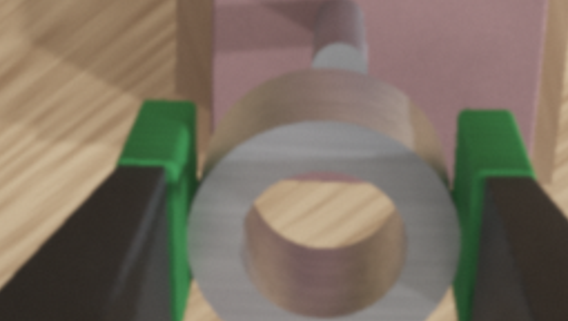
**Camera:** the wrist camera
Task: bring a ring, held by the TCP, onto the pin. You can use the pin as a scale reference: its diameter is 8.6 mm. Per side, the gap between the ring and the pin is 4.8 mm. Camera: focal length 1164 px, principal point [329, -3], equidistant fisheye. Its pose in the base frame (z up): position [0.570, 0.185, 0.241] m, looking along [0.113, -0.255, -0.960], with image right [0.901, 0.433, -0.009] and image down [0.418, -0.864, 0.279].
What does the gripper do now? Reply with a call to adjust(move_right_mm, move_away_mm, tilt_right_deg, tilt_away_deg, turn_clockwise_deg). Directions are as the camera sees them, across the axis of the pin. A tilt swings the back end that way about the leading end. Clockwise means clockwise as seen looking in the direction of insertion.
adjust(1.7, 0.2, 0, 0, 0)
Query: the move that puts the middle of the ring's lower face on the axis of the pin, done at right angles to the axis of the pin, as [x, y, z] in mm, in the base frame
[1.6, 0.6, 0.0]
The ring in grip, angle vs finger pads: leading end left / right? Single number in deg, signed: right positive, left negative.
0
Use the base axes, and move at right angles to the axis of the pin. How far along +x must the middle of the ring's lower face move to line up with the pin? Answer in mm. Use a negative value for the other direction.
1.6
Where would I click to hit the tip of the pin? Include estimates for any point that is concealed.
[339, 70]
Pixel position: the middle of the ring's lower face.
[325, 181]
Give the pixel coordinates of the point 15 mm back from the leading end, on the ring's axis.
[323, 240]
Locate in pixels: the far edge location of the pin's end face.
[338, 96]
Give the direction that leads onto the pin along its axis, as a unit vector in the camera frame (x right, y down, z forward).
[0.01, -0.28, 0.96]
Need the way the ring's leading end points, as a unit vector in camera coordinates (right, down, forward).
[0.01, -0.28, 0.96]
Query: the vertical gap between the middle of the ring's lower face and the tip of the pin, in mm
40.5 mm
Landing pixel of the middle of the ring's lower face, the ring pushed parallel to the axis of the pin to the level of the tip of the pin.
[328, 69]
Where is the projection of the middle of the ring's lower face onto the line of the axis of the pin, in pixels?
[339, 183]
